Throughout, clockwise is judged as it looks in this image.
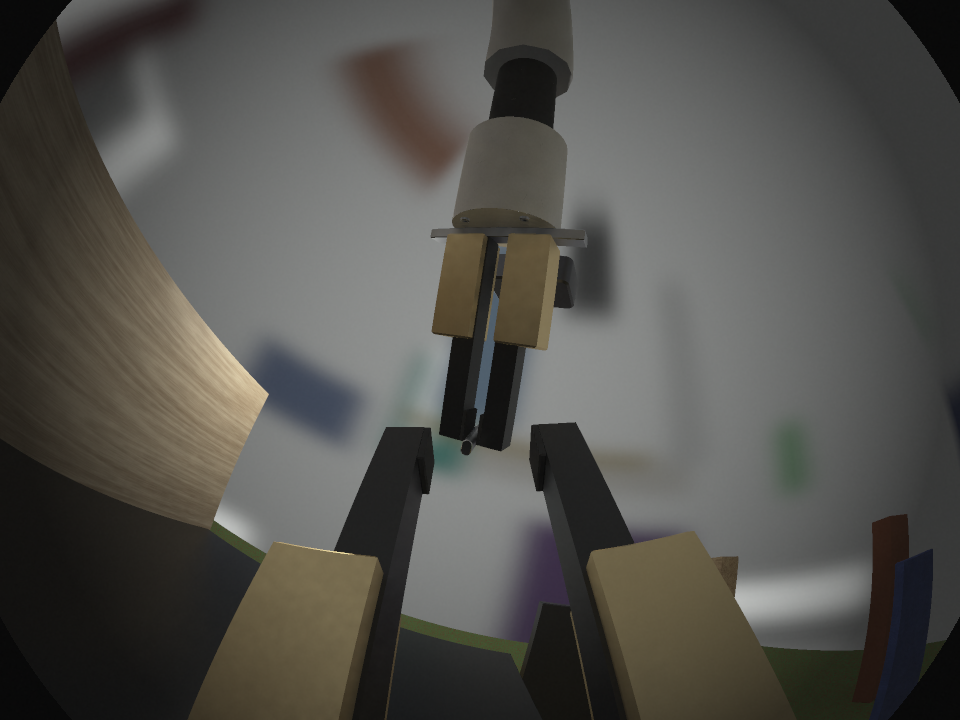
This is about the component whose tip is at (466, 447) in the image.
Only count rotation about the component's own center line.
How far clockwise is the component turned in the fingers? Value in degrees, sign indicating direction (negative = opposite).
9
